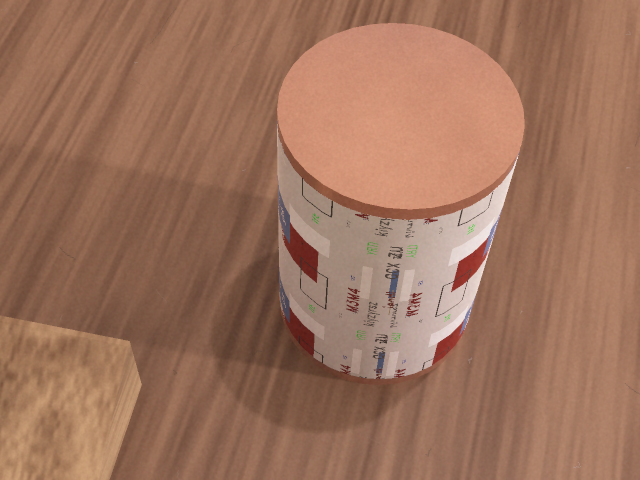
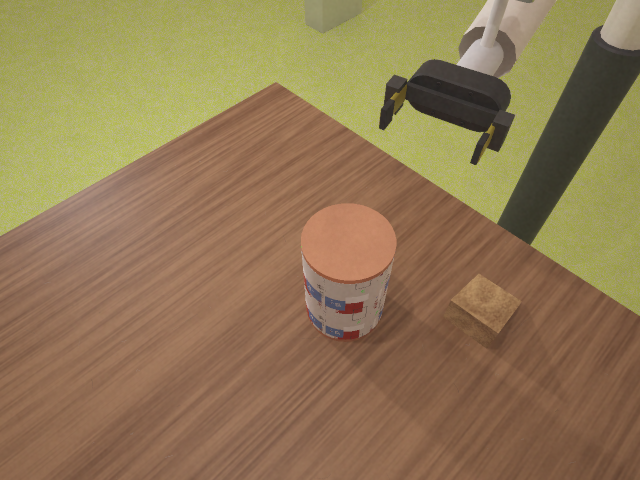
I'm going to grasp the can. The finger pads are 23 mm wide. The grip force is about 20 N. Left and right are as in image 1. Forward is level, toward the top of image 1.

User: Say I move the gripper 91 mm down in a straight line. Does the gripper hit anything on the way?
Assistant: Yes.
